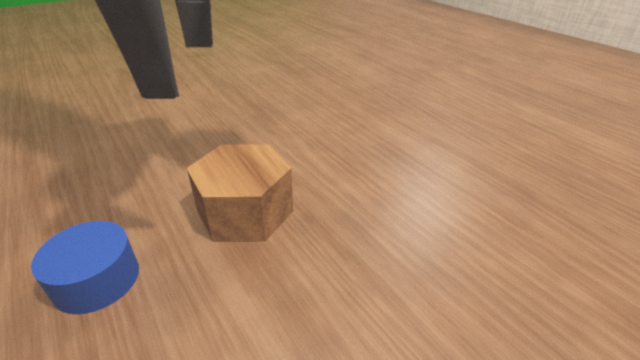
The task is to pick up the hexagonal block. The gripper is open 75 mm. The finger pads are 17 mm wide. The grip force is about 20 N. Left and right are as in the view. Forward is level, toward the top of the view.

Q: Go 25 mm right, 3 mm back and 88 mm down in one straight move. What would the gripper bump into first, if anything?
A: The hexagonal block
